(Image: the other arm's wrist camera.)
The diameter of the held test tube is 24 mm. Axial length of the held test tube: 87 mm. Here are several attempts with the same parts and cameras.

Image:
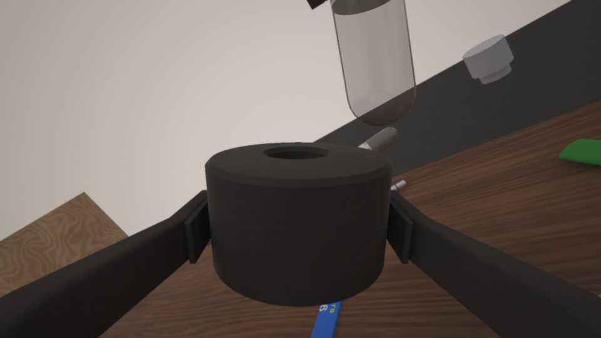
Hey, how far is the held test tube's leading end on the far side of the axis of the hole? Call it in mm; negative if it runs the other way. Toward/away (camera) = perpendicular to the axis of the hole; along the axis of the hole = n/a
-7.3

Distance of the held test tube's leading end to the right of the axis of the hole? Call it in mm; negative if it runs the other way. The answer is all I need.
+34.0

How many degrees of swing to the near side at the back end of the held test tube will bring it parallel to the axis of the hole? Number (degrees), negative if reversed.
+4.2
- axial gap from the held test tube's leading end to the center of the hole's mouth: 12.4 mm

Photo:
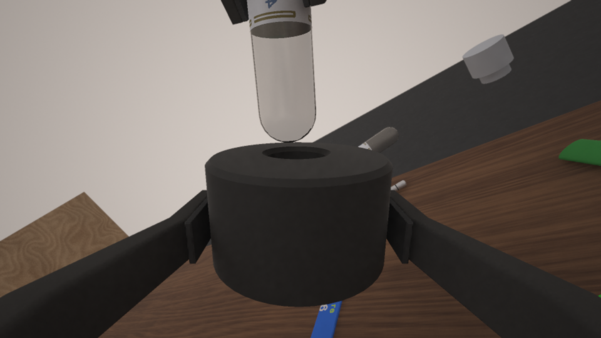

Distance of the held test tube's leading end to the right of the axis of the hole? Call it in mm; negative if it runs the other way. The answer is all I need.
-2.9

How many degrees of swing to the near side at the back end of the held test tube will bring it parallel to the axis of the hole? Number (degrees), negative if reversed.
+1.2
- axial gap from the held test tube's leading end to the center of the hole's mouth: 3.9 mm

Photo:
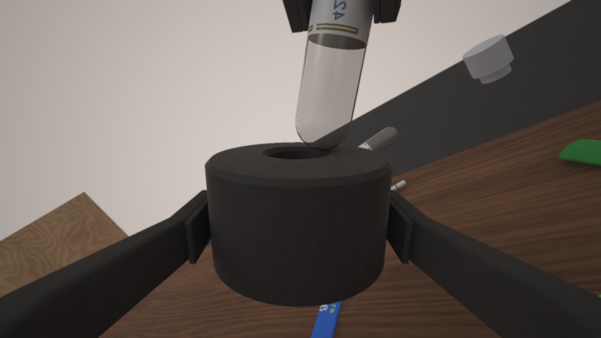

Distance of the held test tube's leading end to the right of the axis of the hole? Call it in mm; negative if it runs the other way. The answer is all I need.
+9.3

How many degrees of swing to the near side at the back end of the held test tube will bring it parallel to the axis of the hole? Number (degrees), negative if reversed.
+1.1
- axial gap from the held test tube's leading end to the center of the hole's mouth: 0.5 mm

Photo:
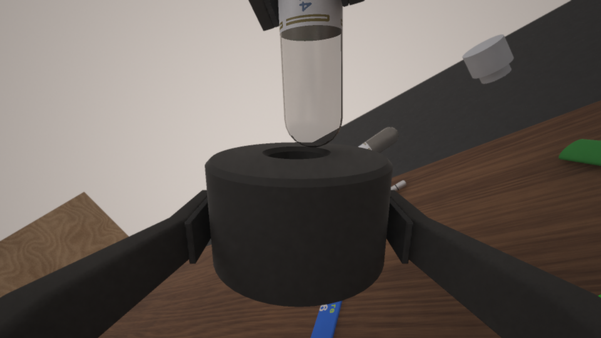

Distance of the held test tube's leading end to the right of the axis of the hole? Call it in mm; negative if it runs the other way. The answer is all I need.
+7.3

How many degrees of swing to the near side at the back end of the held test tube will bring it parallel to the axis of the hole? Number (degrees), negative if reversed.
+1.0
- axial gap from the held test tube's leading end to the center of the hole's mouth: 2.3 mm

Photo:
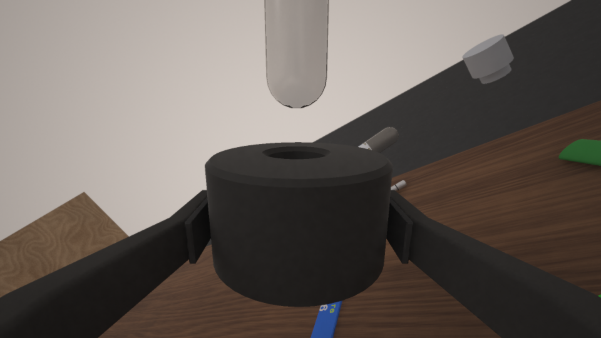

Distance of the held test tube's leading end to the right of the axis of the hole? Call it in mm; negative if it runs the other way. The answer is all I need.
0.0

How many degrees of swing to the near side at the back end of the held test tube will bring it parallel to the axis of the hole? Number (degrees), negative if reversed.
0.0
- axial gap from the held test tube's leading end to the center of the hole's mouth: 18.1 mm
